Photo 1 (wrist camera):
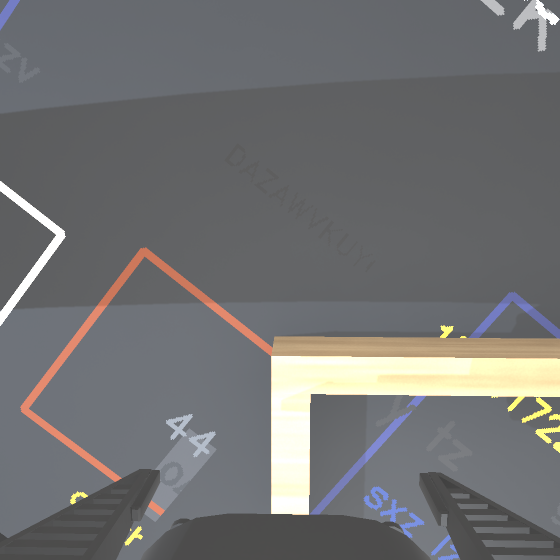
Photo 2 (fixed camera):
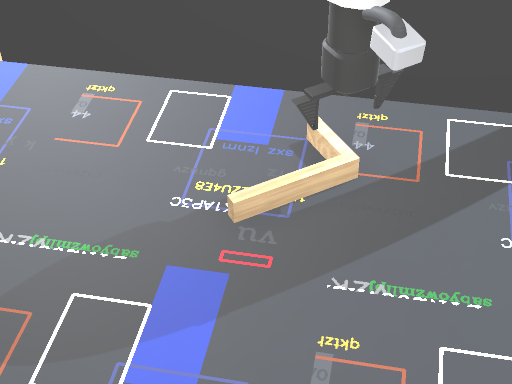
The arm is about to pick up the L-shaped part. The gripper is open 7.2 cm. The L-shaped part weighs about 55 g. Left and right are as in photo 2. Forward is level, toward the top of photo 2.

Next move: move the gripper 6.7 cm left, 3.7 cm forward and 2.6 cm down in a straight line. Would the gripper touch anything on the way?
No
